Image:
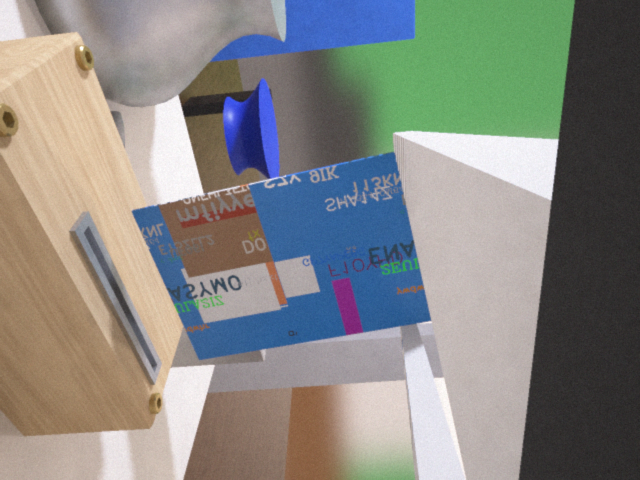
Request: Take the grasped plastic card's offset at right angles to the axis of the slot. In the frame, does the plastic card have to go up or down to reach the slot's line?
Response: It has to go down in the frame.
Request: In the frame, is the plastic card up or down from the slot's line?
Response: It's up from the line in the frame.
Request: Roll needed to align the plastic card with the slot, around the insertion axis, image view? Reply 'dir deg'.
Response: ccw 11
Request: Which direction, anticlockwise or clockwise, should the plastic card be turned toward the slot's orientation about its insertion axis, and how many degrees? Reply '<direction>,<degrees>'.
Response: anticlockwise,11
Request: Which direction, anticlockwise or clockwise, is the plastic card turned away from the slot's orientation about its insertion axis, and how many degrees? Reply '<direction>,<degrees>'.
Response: clockwise,11
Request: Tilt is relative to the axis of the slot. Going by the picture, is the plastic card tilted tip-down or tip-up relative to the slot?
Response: tip-down
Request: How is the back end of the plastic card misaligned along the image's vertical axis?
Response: Tilted up
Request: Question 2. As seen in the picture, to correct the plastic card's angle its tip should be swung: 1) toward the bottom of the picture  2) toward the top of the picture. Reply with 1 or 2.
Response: 2
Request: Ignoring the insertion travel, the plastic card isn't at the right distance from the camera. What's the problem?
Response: It's too far from the camera.
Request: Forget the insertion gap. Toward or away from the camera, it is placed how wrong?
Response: Too far away from the camera
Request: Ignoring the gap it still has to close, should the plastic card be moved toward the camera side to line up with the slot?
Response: Yes
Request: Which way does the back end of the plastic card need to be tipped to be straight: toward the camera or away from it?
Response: The back end needs to be tipped away from the camera.
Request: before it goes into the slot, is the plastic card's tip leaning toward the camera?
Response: no
